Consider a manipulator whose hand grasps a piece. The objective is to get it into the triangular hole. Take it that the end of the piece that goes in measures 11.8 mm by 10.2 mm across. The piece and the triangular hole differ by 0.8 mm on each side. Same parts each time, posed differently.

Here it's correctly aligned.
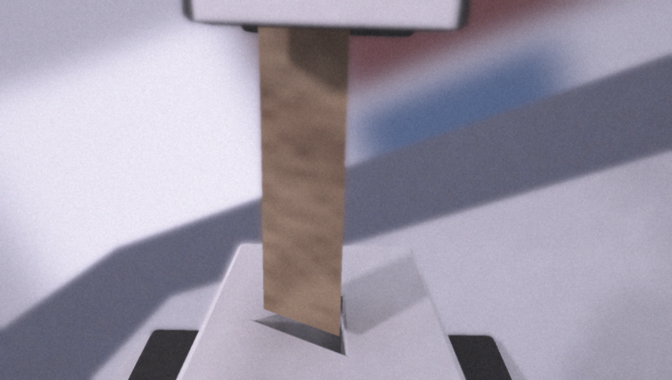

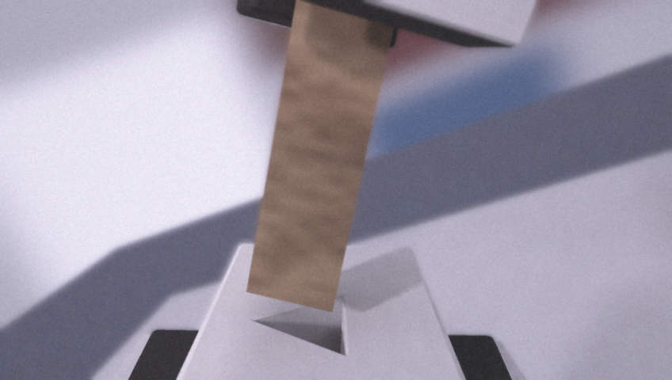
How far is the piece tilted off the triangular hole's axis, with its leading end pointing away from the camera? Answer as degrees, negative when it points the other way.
-4
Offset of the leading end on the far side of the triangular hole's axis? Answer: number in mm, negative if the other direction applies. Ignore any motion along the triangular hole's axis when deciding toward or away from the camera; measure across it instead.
+2
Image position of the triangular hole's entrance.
(313, 320)

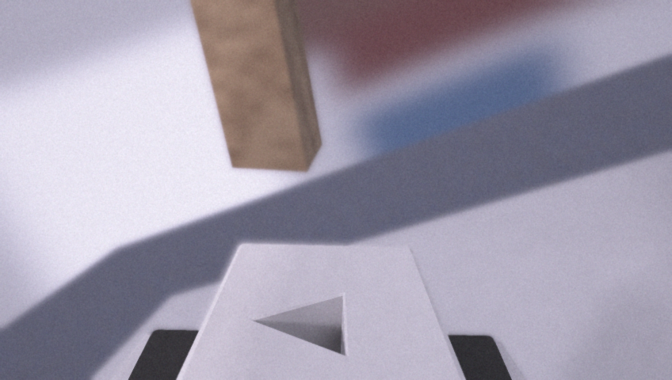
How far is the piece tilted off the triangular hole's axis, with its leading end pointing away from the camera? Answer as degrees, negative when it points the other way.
+1
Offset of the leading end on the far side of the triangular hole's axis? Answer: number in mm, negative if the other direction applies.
-3
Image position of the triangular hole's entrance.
(313, 320)

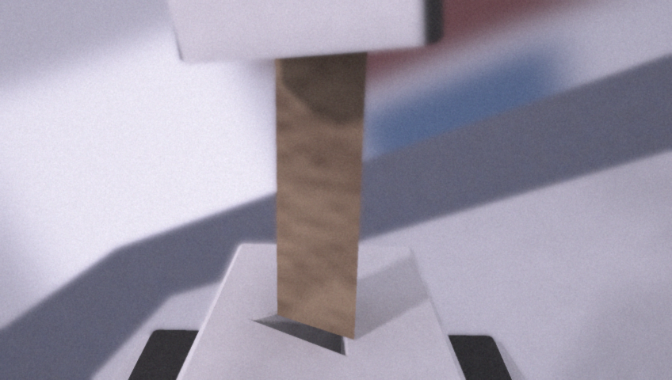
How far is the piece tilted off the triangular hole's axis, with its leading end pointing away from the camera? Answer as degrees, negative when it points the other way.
0
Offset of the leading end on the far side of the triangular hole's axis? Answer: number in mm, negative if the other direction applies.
+1
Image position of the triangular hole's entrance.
(313, 320)

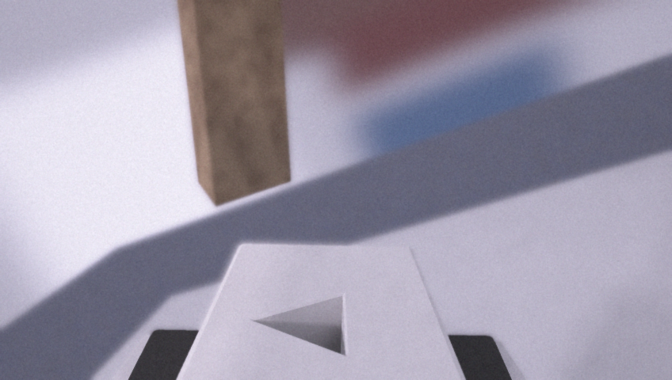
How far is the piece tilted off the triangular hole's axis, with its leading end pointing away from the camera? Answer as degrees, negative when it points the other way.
-2
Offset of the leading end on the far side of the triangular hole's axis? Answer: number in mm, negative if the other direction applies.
-3
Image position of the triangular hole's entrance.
(313, 320)

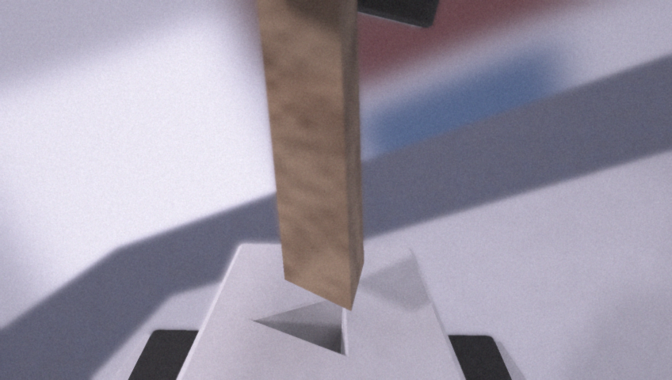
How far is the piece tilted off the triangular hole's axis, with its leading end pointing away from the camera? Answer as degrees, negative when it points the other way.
+4
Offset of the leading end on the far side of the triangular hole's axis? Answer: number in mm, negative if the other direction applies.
0
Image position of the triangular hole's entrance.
(313, 320)

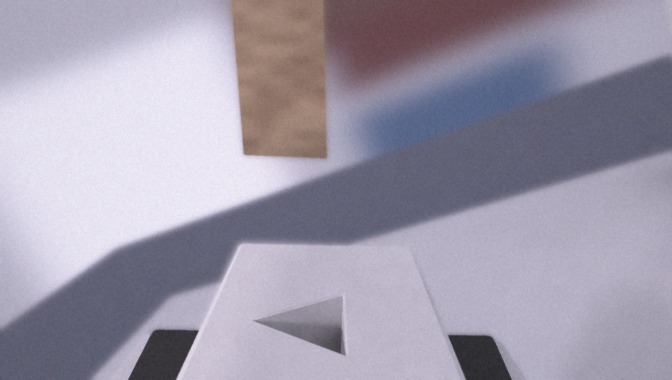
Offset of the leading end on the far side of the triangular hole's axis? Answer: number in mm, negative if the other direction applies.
+7
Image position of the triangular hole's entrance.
(313, 320)

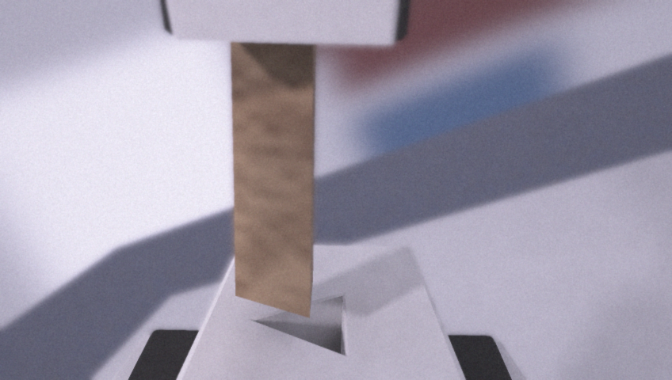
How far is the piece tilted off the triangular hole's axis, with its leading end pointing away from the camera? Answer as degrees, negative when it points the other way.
-5
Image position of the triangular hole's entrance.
(313, 320)
